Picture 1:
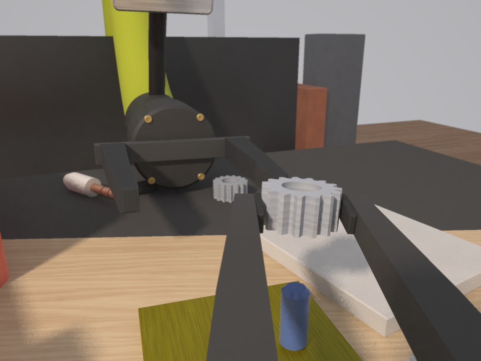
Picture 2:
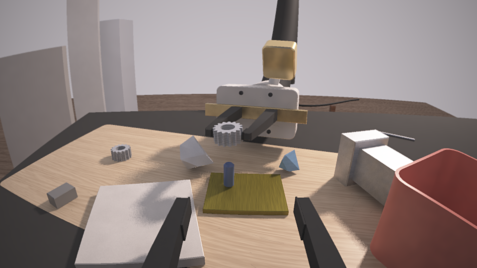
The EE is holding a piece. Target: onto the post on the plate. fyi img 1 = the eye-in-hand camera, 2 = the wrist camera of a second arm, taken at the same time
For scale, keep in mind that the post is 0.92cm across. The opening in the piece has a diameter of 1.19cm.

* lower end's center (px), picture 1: (298, 223)
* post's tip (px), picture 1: (295, 287)
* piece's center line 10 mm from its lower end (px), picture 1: (301, 192)
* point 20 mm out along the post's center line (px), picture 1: (298, 230)
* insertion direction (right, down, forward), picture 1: [0.00, 0.95, 0.32]
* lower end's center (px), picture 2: (228, 140)
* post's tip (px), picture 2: (228, 163)
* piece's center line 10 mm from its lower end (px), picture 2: (227, 129)
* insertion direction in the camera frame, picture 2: [-0.02, 0.93, 0.37]
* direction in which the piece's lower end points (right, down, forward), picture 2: [0.04, 0.90, 0.43]
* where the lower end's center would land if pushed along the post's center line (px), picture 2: (228, 164)
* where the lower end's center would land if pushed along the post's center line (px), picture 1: (295, 285)

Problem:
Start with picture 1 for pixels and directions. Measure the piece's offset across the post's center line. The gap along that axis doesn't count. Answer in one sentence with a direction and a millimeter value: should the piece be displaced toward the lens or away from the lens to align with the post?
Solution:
It should be displaced 1.0 mm toward the lens.

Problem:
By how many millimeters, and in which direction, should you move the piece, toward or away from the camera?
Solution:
1.0 mm toward the camera

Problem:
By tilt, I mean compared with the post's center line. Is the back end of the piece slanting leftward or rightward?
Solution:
It slants rightward.

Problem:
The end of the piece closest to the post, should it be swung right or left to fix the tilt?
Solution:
It should be swung right.

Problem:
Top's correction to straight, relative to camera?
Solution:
5° toward the camera.

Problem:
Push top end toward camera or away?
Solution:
toward
